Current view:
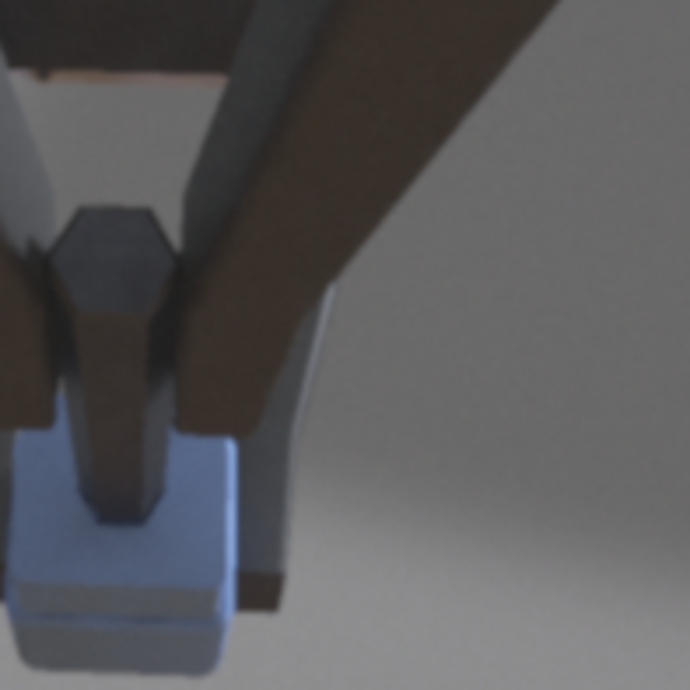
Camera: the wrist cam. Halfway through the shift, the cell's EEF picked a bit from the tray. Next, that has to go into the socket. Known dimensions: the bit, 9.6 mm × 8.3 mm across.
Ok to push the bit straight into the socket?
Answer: Not yet. Tilt the bit's rear end 7° away from the camera, pivoting on its tip. Then push it straight in.
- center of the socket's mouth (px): (121, 487)
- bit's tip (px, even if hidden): (121, 481)
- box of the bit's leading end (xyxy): [85, 448, 157, 514]
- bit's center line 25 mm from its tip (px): (119, 425)
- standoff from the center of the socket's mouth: 1.7 mm
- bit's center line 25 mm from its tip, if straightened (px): (120, 392)
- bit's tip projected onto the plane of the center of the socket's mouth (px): (121, 486)
